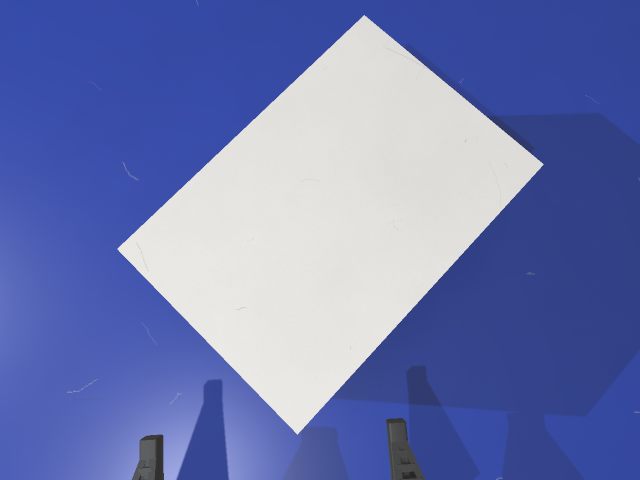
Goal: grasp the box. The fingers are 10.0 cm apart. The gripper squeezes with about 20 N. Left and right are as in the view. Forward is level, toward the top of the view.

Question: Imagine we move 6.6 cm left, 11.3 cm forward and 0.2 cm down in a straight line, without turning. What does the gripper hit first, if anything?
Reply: The box
